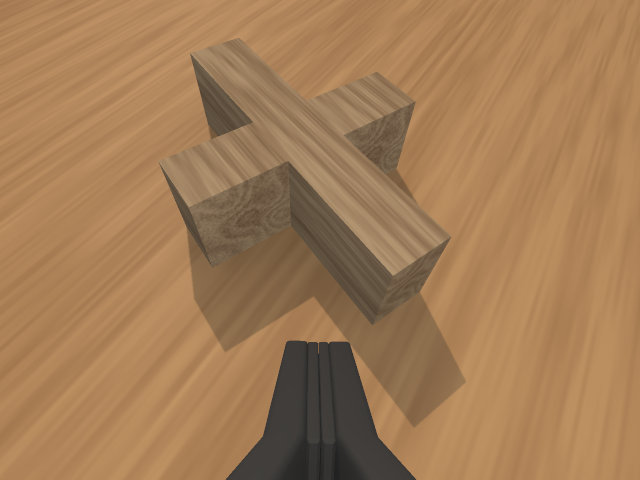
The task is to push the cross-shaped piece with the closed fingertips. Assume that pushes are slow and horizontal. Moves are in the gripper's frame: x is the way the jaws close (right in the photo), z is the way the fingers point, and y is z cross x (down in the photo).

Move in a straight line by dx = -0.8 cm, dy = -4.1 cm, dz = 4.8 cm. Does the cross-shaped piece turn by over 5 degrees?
No

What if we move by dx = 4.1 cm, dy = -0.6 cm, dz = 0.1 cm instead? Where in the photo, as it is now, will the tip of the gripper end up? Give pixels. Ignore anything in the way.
[478, 360]

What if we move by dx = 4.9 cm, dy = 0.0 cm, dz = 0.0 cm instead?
[509, 385]
